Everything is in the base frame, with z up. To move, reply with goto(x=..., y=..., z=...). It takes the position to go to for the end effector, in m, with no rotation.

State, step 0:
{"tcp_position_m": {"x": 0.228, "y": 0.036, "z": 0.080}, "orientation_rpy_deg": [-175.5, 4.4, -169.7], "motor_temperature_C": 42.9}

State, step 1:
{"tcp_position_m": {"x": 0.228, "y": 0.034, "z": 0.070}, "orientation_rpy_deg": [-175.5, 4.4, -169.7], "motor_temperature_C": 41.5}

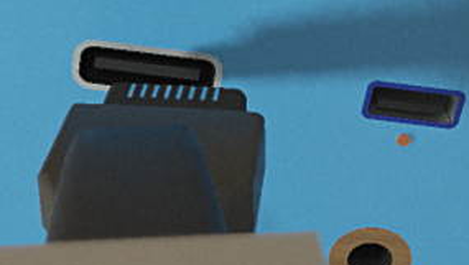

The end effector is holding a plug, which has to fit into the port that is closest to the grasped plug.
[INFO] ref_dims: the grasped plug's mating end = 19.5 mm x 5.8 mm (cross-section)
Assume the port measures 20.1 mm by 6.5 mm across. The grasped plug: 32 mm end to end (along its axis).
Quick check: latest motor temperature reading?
41.5 C
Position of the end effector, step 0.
{"x": 0.228, "y": 0.036, "z": 0.080}
